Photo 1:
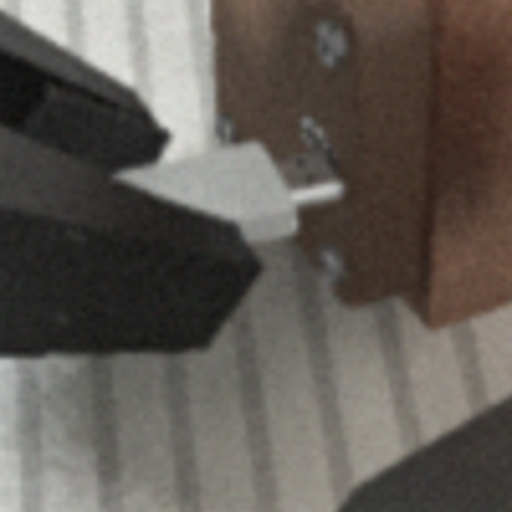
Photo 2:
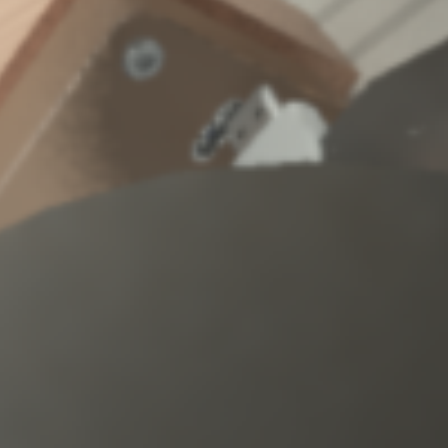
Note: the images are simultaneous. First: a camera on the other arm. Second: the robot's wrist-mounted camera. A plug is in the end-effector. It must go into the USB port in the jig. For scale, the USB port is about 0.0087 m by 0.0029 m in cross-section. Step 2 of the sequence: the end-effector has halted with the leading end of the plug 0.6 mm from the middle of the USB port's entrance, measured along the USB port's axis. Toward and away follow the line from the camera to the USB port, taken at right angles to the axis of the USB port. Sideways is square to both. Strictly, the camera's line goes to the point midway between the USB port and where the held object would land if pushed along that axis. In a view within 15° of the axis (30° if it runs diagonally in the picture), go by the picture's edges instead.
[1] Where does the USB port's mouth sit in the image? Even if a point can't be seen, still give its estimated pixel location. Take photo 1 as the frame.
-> (320, 144)
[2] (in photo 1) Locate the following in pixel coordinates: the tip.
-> (331, 173)
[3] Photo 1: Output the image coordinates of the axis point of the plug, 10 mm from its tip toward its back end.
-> (253, 192)
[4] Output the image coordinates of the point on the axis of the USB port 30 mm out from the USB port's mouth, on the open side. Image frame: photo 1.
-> (93, 214)
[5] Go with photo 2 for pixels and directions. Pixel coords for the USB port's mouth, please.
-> (218, 129)
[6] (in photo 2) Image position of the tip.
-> (247, 109)
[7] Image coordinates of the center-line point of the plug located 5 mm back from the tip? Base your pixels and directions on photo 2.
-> (261, 135)
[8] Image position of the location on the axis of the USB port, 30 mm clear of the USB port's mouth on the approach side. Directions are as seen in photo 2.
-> (327, 279)
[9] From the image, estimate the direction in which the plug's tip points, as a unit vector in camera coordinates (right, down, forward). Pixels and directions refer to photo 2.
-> [-0.39, -0.69, 0.61]
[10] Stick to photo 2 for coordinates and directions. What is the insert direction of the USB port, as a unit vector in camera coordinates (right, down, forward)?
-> [-0.46, -0.61, 0.65]
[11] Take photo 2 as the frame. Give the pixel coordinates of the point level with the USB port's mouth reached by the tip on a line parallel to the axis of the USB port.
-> (245, 106)
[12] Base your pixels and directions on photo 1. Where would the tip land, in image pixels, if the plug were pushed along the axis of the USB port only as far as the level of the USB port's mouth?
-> (336, 172)
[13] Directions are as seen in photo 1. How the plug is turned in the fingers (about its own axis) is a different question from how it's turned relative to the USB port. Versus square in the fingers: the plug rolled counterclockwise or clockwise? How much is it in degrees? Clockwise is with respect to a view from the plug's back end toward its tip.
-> 6° counterclockwise
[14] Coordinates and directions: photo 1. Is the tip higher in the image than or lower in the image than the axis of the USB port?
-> lower
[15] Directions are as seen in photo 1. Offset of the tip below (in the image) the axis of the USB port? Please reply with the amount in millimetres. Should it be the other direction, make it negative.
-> 3.7
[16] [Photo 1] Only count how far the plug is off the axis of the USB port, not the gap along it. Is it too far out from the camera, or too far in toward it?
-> Too far in toward the camera, 2.7 mm.
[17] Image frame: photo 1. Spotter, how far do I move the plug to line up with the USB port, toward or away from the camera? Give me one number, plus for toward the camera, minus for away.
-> -2.7 mm
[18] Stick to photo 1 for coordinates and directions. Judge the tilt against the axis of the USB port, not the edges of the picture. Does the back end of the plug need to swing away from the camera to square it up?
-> No
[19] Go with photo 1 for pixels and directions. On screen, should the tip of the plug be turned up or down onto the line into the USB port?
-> up
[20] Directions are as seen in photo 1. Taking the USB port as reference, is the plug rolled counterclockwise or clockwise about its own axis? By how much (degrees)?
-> 2° counterclockwise
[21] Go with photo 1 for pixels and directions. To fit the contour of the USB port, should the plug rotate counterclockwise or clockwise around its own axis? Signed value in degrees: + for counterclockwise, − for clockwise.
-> -2
